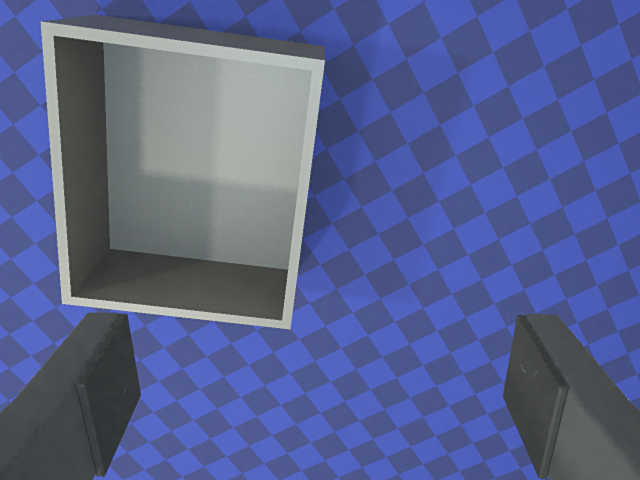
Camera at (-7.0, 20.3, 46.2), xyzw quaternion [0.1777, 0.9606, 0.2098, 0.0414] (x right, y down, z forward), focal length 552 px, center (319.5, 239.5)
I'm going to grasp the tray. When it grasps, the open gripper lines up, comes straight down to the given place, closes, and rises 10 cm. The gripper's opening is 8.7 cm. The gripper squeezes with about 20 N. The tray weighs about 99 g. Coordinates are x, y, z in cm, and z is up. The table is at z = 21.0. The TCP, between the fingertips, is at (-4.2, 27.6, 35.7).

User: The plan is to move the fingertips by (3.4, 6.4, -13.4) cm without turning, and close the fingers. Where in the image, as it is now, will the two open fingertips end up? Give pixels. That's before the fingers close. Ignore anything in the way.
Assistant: (219, 311) and (391, 312)

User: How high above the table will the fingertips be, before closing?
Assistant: 1.3 cm

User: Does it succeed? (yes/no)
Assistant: no

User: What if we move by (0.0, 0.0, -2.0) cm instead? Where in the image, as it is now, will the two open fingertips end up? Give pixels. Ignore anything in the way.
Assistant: (158, 310) and (486, 311)

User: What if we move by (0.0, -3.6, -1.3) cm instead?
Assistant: (75, 198) and (455, 200)
